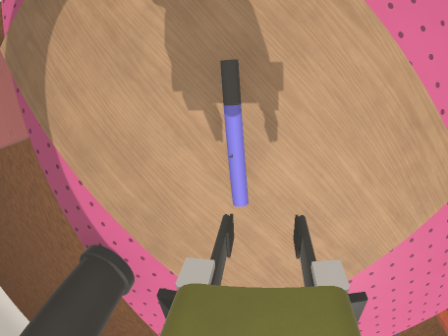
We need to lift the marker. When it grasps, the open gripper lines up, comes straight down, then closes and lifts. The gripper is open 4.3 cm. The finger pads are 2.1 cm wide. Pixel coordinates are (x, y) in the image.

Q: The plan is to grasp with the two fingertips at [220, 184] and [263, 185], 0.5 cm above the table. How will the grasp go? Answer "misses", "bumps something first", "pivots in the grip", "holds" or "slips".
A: holds
